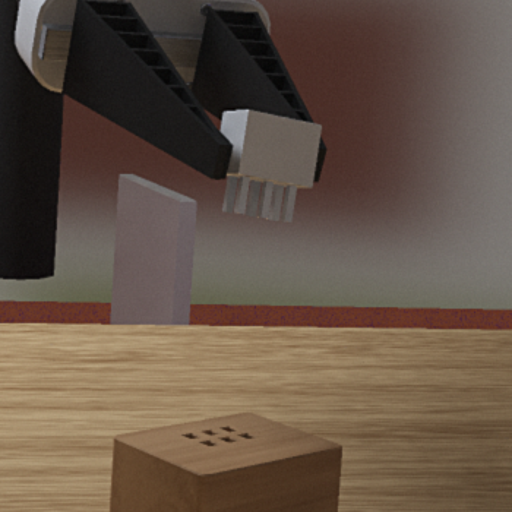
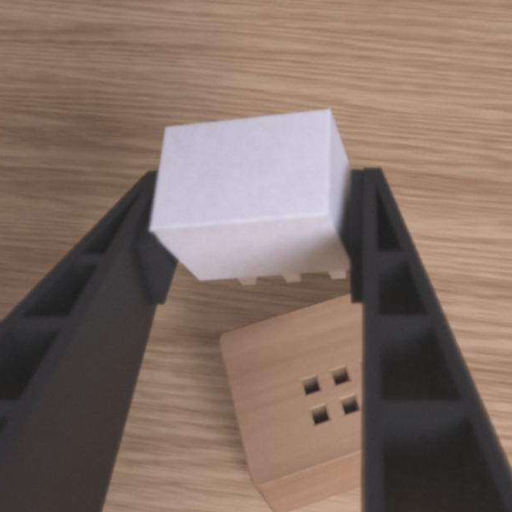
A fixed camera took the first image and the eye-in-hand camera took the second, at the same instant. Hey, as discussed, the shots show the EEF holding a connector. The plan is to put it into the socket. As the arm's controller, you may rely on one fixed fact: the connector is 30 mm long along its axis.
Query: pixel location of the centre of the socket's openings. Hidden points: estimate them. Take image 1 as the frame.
(220, 435)
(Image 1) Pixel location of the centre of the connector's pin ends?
(256, 217)
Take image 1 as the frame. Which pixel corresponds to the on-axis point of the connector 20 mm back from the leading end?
(266, 152)
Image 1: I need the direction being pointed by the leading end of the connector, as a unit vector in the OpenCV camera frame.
[-0.16, 0.99, -0.06]
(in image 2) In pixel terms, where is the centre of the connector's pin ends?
(294, 254)
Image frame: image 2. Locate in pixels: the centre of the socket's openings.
(344, 389)
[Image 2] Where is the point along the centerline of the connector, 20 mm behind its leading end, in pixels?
(262, 201)
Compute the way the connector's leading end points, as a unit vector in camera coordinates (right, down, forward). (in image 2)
[0.18, 0.47, 0.86]
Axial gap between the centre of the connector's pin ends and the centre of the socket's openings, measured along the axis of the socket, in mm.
68.2 mm
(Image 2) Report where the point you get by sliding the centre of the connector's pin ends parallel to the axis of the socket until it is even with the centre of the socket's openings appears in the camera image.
(320, 382)
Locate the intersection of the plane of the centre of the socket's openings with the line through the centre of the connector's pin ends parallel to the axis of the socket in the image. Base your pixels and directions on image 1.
(241, 436)
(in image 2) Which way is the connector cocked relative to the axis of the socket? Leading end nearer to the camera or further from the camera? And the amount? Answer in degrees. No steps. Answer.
4° further
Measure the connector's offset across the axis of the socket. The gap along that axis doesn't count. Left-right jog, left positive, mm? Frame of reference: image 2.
-5.9 mm
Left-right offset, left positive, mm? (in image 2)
5.9 mm
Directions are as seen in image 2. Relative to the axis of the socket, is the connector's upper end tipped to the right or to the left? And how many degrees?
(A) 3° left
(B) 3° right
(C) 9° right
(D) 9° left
D
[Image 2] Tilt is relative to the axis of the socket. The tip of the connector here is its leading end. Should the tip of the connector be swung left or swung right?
It should be swung left.
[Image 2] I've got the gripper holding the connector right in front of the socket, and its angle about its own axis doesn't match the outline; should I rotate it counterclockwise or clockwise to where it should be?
Rotate it 19° counterclockwise.
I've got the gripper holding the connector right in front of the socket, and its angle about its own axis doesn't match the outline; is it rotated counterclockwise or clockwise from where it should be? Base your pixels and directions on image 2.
It's rotated 19° clockwise from where it should be.
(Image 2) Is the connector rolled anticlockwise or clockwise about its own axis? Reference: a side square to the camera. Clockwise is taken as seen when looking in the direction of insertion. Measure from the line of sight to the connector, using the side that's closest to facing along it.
clockwise
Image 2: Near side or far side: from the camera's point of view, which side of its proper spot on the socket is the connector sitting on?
Far side
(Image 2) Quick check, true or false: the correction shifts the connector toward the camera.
True
